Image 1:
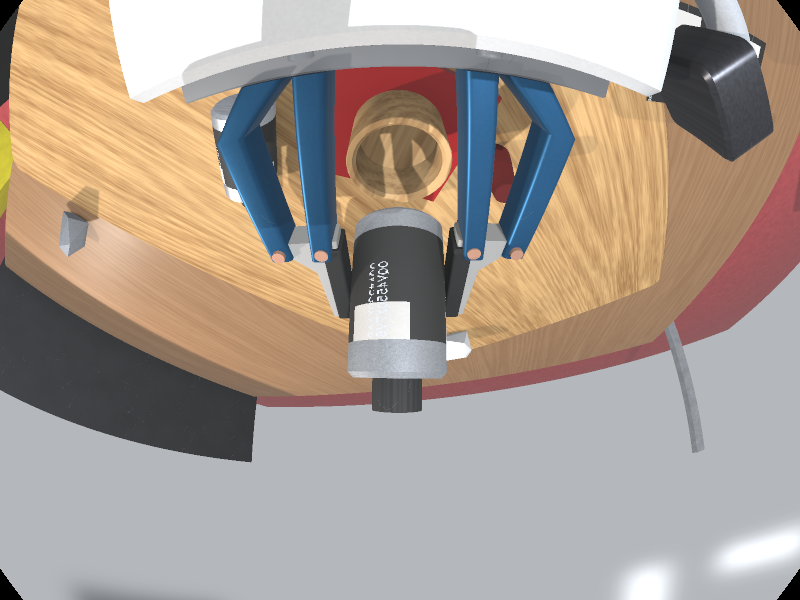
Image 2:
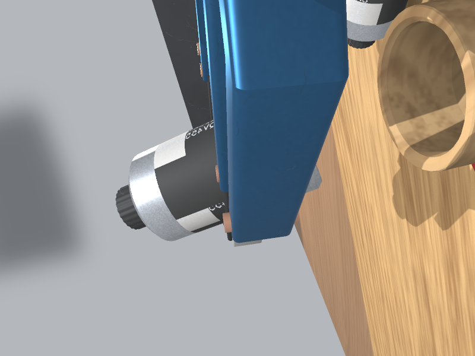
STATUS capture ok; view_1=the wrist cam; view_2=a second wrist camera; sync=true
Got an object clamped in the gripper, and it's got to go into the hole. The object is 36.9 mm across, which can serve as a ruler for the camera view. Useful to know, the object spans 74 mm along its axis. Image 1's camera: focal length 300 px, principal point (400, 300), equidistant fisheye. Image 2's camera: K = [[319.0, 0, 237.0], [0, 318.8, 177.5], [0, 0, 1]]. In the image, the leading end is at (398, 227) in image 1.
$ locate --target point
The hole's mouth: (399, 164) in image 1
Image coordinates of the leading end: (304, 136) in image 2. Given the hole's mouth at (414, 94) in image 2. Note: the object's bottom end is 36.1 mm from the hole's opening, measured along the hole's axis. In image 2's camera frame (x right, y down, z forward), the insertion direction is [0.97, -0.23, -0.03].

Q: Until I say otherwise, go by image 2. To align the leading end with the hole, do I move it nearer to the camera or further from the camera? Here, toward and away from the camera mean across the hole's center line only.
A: nearer

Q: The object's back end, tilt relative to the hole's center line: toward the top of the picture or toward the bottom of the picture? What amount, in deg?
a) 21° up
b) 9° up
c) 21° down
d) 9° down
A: d

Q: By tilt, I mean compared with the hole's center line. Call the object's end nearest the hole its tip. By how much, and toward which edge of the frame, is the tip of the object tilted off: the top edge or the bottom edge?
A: 9° toward the top edge

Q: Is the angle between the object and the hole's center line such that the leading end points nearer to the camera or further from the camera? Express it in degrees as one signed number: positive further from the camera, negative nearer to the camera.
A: -12

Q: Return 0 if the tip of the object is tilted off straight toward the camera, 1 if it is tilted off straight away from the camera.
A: 0
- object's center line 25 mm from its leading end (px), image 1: (398, 283)
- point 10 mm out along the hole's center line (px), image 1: (399, 176)
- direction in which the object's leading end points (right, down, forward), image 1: [0.01, -0.97, 0.26]
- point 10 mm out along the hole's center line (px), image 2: (384, 101)
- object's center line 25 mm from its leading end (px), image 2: (240, 163)
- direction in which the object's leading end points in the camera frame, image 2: [0.90, -0.36, -0.25]
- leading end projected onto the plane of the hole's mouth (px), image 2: (406, 112)
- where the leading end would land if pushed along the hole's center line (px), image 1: (397, 177)
